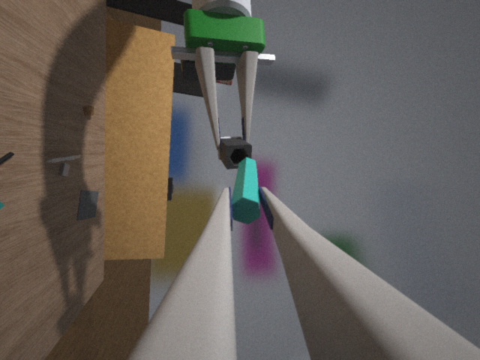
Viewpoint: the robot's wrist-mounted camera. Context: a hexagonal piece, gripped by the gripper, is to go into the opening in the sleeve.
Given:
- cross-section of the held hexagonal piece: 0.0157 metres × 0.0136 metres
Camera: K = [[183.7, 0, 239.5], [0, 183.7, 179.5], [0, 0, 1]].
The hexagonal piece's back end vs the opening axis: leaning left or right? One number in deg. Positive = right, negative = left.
-19

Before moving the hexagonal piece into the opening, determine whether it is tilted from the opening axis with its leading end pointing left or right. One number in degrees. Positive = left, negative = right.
-19

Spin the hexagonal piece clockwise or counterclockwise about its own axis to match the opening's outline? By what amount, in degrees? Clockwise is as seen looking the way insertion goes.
Counterclockwise, 19°
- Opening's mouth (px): x=239, y=157
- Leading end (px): x=247, y=166
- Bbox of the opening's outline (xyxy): [230, 148, 247, 165]
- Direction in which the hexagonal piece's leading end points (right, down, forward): [0.06, -0.38, 0.92]

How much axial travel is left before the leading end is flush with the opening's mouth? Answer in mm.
Unclear at this size: probably 22 to 41 mm. A closer look would help.
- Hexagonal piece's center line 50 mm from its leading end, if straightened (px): x=274, y=192
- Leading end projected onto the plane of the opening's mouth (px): x=238, y=157
